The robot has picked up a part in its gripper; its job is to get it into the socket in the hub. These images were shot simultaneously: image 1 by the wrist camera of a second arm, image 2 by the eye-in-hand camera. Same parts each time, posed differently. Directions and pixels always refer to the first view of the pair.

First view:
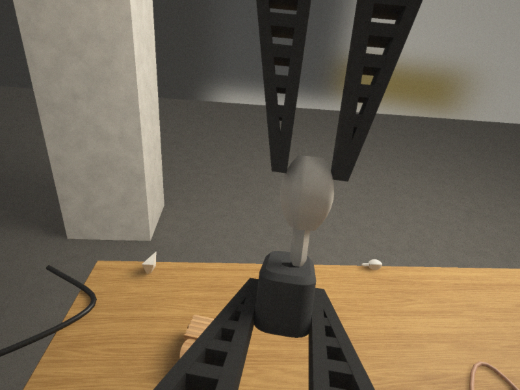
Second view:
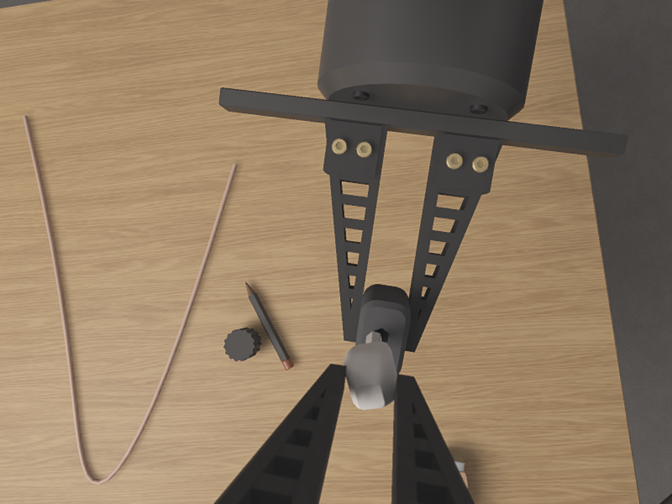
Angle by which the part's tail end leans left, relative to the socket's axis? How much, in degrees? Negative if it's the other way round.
0

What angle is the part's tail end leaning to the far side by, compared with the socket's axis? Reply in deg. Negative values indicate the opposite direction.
0
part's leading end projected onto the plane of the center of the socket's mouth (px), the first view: (297, 265)

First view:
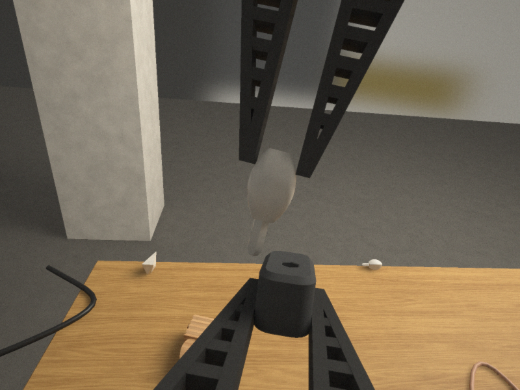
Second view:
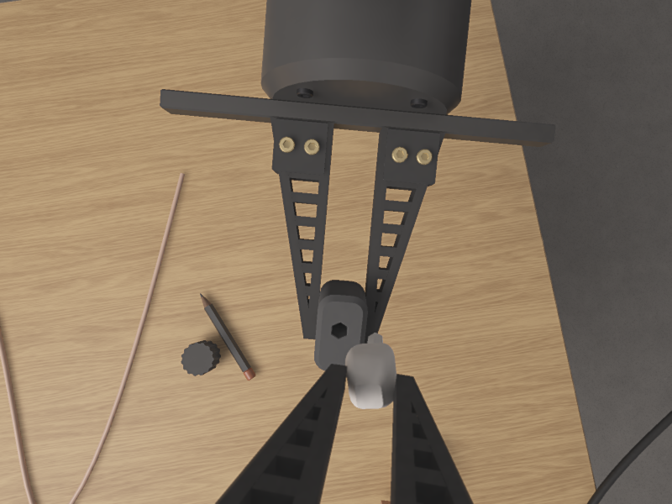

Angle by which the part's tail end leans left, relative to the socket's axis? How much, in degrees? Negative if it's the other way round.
-8
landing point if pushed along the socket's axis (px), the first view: (252, 258)

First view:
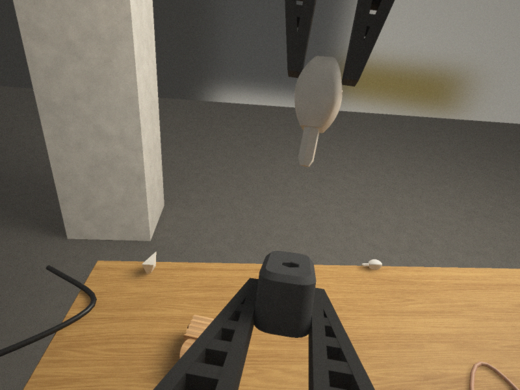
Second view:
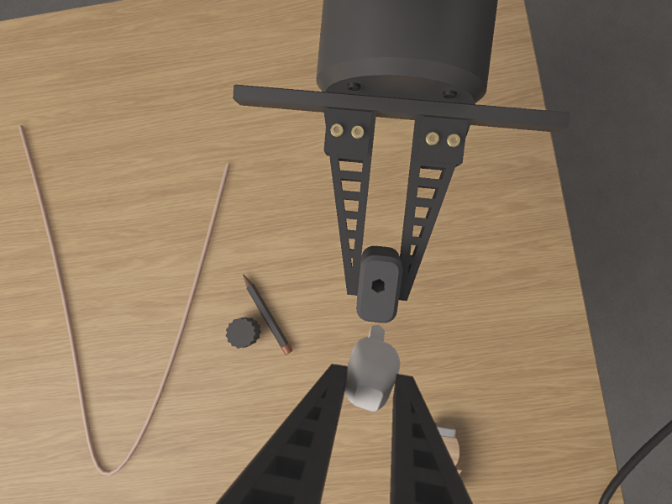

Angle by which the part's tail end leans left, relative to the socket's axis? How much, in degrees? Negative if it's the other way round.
-5

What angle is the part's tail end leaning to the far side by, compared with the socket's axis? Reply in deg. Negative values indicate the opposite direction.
6
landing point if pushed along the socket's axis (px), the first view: (292, 261)
